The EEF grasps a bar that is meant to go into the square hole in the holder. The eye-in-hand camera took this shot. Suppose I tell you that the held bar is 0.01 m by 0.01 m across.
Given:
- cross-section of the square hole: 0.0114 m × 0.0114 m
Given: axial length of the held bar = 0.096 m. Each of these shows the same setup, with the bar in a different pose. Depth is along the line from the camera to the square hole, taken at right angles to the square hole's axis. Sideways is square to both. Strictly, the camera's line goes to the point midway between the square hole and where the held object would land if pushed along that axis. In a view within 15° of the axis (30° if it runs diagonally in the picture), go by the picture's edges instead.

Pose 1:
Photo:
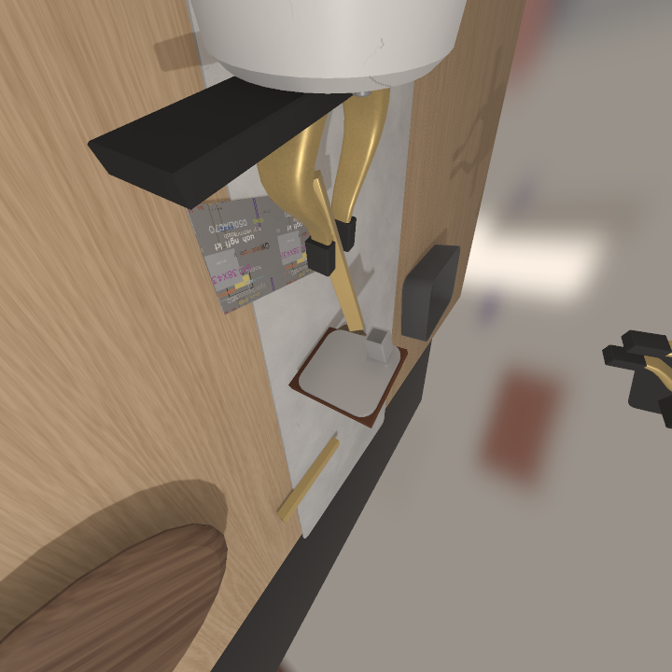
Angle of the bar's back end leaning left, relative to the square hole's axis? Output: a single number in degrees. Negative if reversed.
0.0
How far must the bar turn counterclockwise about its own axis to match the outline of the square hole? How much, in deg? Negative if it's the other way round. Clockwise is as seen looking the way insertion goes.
-29.0
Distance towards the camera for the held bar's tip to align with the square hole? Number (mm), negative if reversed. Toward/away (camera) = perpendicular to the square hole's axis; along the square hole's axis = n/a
8
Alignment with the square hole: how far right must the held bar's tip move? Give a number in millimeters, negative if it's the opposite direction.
12
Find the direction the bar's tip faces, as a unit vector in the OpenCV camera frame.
[0.28, 0.60, 0.75]
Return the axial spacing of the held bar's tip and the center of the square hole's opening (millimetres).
7

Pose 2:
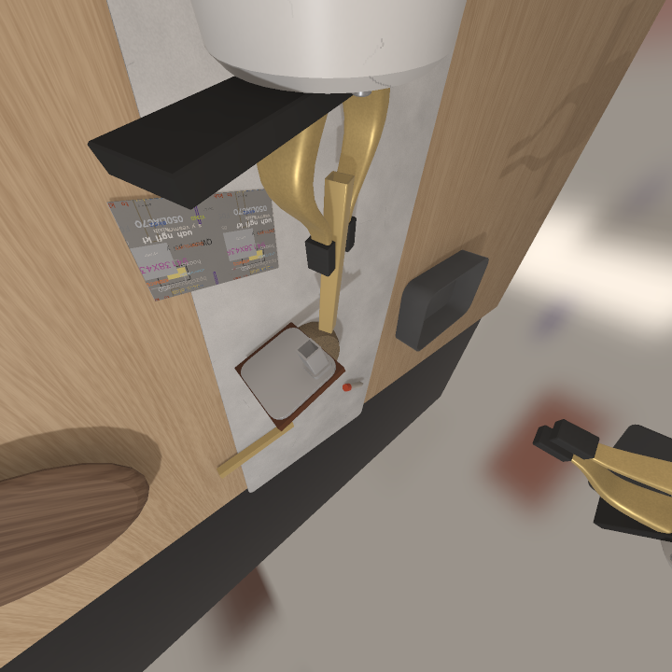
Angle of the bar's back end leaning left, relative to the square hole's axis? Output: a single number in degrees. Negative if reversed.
-16.9
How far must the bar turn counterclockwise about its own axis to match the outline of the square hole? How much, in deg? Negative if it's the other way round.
-28.8
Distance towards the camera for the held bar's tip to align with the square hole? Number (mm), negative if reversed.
7
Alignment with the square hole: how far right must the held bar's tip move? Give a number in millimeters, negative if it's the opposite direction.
-20
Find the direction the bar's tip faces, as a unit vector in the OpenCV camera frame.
[-0.08, 0.60, 0.80]
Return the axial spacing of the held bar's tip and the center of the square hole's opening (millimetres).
4

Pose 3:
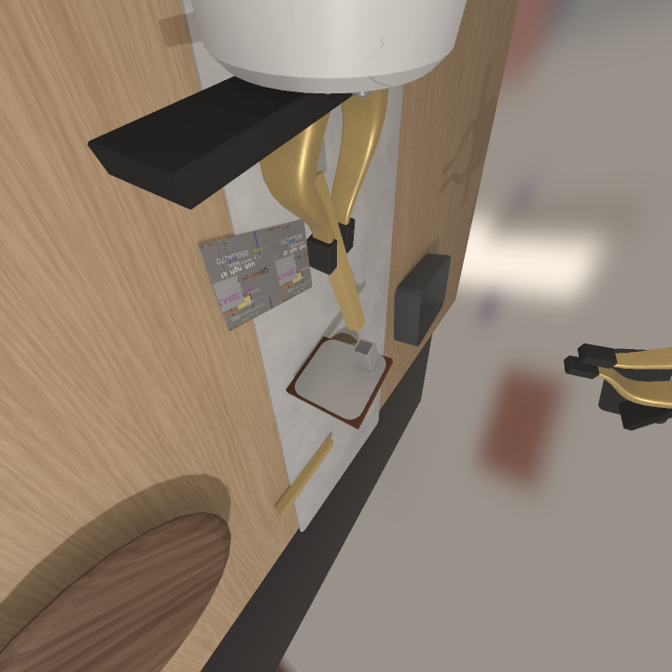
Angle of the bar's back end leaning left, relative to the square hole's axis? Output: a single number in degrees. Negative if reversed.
0.0
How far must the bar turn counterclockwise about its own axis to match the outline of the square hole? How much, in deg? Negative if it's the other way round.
0.0
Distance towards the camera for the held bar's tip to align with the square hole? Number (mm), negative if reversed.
0
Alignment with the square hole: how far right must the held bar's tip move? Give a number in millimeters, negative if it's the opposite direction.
0
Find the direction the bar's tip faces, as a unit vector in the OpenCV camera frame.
[0.28, 0.60, 0.75]
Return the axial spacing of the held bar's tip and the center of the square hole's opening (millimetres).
27

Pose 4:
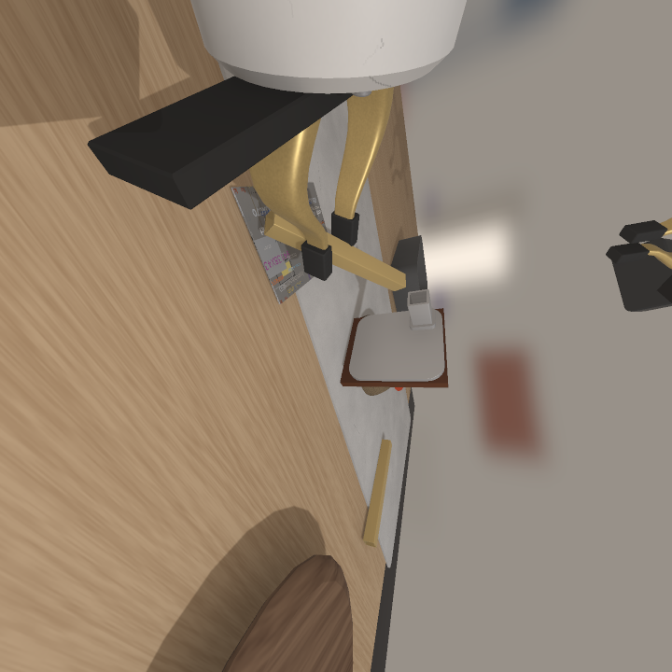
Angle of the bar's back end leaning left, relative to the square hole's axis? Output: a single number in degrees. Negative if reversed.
28.3
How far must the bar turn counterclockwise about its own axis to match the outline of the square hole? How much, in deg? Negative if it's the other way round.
4.6
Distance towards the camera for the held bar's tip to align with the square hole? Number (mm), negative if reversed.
4
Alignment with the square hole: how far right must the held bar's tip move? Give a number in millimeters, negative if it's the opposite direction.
10
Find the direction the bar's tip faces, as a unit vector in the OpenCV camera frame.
[0.76, 0.14, 0.63]
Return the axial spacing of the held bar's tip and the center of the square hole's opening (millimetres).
14

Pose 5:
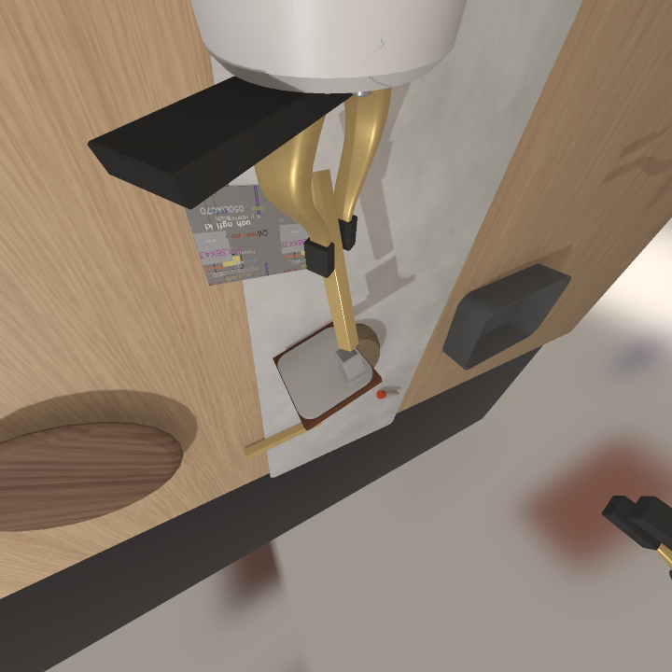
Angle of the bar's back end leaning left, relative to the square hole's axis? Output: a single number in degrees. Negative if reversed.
-9.1
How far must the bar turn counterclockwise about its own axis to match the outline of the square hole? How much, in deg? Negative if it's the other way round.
-29.6
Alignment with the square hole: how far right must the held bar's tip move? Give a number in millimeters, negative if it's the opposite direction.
-3
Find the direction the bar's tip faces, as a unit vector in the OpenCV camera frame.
[0.19, 0.82, 0.53]
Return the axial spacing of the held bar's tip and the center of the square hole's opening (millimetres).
7
